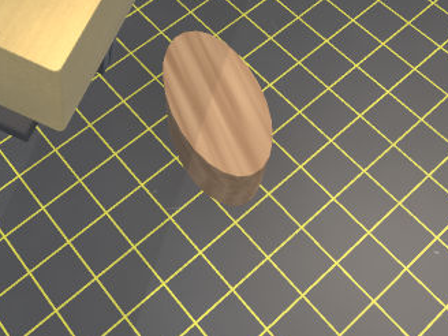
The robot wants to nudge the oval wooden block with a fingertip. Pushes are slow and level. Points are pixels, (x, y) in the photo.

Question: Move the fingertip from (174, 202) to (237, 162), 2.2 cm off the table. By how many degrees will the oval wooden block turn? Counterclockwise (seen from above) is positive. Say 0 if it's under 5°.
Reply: 35
